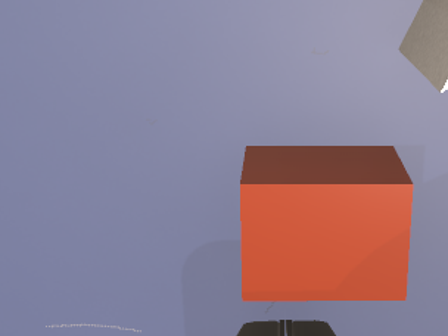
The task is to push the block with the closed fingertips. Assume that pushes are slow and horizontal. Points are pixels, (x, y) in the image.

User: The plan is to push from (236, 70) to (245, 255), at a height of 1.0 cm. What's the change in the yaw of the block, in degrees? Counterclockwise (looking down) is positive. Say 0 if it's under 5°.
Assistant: 47
